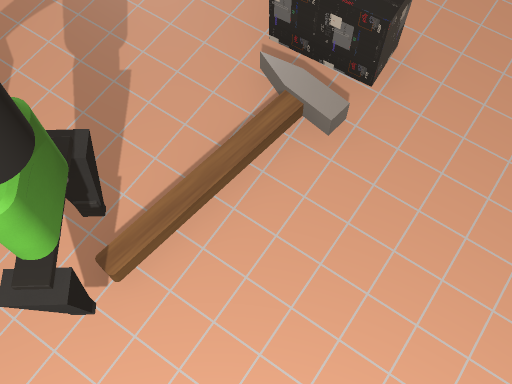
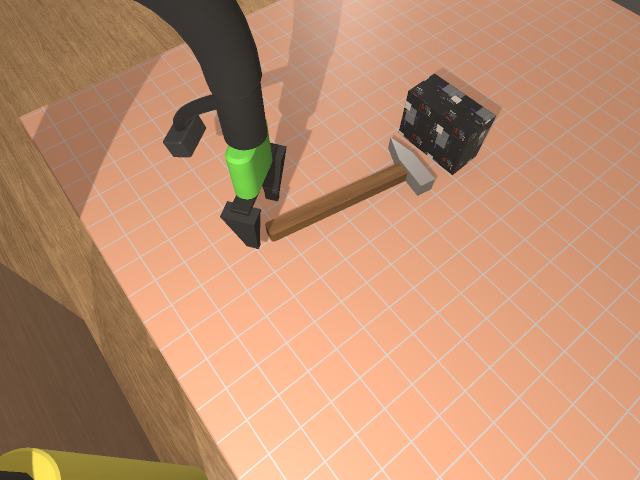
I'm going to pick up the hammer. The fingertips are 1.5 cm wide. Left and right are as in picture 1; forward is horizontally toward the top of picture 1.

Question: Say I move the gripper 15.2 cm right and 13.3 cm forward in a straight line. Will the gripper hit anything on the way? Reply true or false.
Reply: false
